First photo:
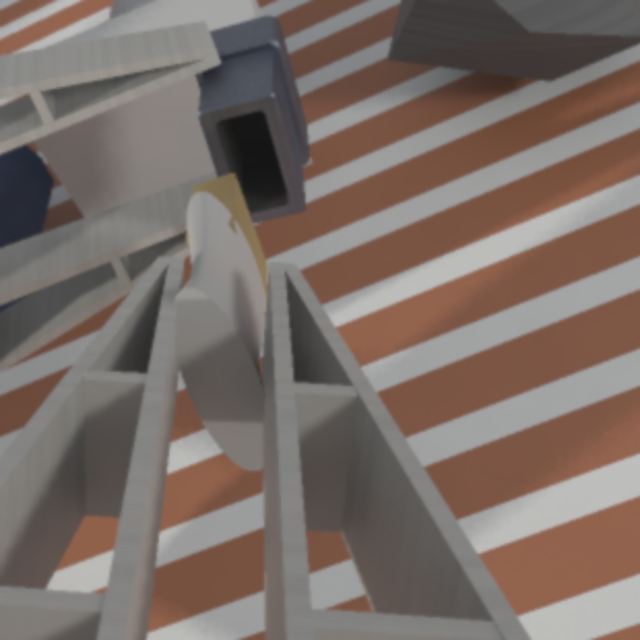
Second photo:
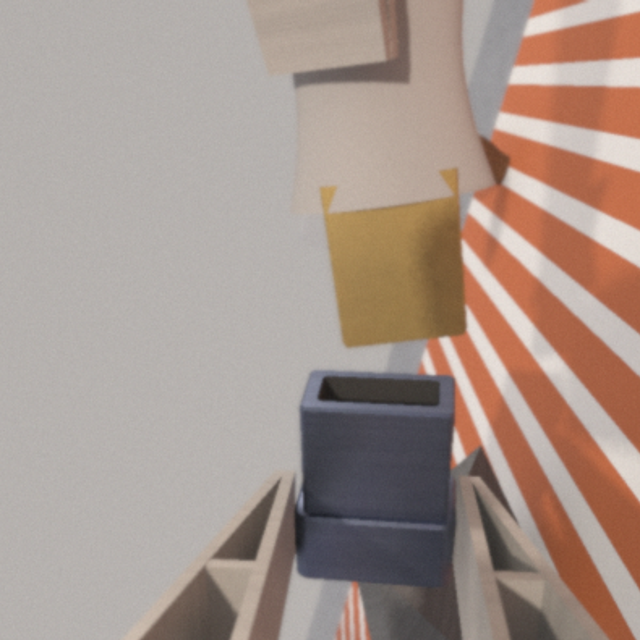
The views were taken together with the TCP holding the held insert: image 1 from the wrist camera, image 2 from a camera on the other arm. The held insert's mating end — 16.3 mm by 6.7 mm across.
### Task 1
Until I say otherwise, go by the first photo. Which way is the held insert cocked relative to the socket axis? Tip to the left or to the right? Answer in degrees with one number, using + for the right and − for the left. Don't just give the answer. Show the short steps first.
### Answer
Tip at [230, 224]
30 mm back along its center line: [226, 314]
If it were straight, that would be at [226, 342]
The difference has a component of 0.9 px to the left
At about 7.73 px/mm, that's 0.9 / 7.73 = 0.1 mm
Its rear end leans asin(0.1 / 30) = 0° that way
=> 0
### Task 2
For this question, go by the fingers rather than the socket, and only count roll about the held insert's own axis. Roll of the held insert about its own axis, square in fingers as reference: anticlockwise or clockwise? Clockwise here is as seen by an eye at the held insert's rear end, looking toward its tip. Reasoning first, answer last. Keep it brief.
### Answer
Across its tip, its midline runs from [211, 230] to [250, 218]
Square in the fingers, that would run from [210, 223] to [251, 225]
So it's rolled about 22° anticlockwise
=> anticlockwise
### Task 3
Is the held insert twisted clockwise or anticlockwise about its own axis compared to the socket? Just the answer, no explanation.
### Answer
anticlockwise
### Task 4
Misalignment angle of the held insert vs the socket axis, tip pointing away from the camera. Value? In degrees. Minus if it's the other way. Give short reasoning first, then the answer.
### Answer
Tip at [230, 224]
30 mm back along its center line: [226, 314]
If it were straight, that would be at [226, 342]
The difference has a component of 26.7 px nearer to the camera
At about 6.19 px/mm, that's 26.7 / 6.19 = 4.3 mm
Its rear end leans asin(4.3 / 30) = 8° that way, so its tip points further from the camera
=> 8
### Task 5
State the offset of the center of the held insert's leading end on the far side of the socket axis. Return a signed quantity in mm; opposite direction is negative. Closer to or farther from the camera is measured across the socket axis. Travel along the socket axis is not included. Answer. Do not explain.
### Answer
4.6
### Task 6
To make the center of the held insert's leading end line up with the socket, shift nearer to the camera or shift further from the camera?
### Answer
nearer
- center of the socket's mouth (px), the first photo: [253, 163]
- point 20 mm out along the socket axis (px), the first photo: [253, 228]
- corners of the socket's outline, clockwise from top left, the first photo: [214, 121], [264, 109], [291, 204], [243, 215]
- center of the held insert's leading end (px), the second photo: [404, 332]
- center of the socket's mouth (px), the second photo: [379, 390]
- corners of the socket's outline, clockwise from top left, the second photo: [323, 375], [440, 380], [439, 406], [316, 401]
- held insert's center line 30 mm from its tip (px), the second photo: [378, 86]
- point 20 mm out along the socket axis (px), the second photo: [382, 256]
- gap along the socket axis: 11.3 mm
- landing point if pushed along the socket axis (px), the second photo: [401, 406]
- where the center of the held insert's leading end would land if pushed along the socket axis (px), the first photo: [231, 188]
